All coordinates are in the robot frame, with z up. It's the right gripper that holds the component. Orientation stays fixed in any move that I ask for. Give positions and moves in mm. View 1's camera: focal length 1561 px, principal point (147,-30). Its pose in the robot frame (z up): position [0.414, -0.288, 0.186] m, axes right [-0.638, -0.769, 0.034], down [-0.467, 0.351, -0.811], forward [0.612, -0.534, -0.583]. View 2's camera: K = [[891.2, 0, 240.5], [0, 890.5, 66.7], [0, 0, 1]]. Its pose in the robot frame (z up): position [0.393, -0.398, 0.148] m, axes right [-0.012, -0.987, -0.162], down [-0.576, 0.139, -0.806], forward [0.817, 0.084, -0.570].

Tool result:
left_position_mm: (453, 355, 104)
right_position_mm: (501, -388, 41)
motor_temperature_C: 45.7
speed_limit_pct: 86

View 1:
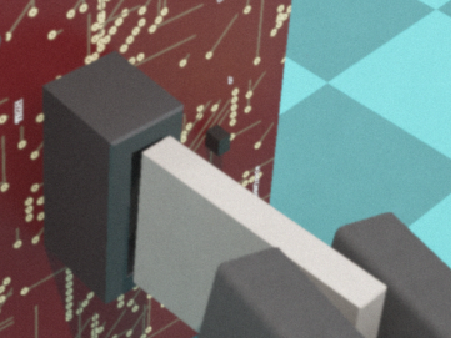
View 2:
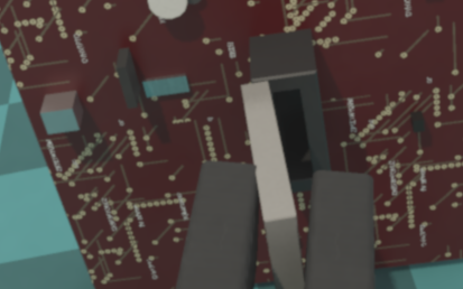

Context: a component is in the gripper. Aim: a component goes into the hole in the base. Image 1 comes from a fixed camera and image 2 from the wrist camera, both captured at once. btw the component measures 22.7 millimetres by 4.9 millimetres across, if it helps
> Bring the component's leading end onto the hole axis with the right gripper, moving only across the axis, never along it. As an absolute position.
(501, -393, 33)
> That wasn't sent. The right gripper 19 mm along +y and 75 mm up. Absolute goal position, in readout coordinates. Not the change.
(501, -369, 116)
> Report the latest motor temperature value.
45.7 C
